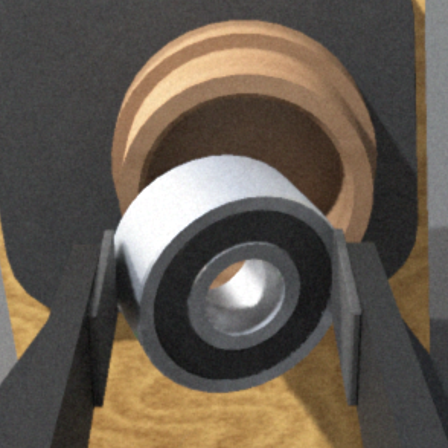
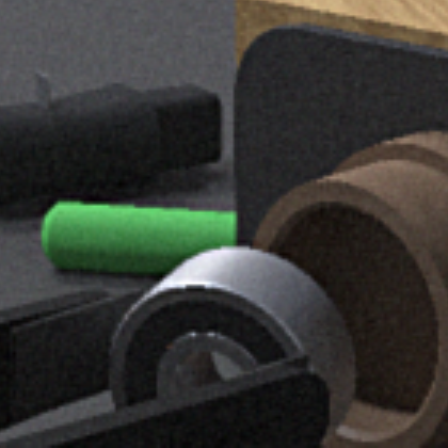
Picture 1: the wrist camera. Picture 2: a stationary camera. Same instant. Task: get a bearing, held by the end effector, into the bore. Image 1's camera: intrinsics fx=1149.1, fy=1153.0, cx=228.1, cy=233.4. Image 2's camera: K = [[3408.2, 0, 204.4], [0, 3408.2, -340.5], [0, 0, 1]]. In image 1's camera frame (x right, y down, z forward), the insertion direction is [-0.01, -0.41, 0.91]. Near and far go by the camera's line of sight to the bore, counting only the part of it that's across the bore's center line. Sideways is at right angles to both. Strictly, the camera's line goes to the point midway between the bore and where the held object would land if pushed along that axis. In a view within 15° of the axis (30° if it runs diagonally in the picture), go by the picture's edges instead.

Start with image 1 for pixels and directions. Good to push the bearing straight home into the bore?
Not yet. Swing the bearing's rear end 21° to the left and 4° toward the viewer, pivoting on its leading end. Move the bearing 4.6 mm to the right and 2.6 mm toward the viewer. Then slide it straight in.
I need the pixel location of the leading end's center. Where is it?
(211, 254)
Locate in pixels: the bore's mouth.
(246, 197)
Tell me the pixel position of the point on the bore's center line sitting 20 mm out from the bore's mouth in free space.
(250, 264)
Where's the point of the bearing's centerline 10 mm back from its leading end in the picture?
(241, 293)
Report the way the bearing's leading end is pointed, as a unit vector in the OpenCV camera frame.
[-0.36, -0.43, 0.82]
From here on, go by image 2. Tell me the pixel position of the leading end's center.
(250, 355)
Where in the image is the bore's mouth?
(348, 321)
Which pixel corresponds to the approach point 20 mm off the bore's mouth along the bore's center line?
(227, 362)
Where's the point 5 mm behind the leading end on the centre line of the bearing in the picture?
(233, 371)
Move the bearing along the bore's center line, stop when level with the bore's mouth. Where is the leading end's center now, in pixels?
(318, 332)
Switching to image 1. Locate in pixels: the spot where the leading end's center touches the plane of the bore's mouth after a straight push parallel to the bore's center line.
(211, 216)
